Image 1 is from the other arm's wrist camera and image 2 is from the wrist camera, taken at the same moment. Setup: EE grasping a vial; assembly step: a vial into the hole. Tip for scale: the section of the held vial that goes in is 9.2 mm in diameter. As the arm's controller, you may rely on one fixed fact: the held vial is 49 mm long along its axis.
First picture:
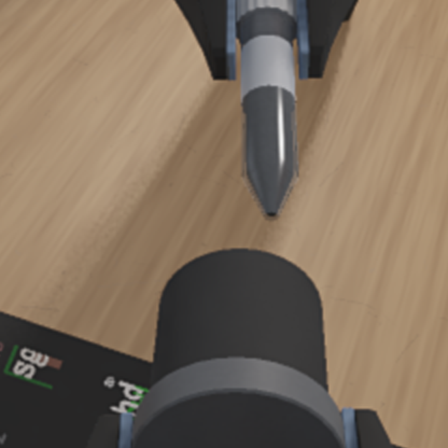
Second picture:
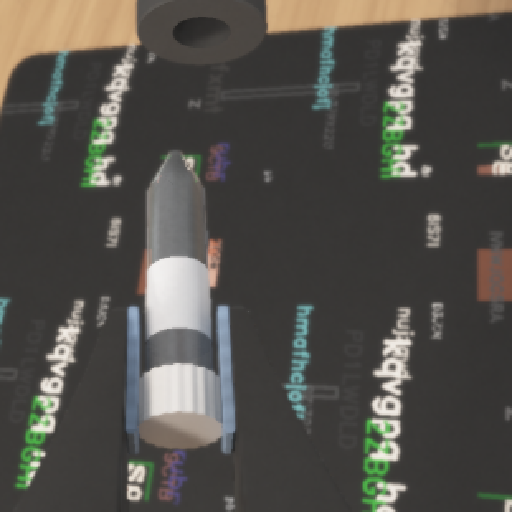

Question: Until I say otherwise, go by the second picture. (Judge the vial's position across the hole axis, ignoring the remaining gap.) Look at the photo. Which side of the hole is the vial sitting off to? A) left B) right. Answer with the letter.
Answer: A
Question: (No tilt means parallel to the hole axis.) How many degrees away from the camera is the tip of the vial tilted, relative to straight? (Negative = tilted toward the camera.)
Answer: 16.7°
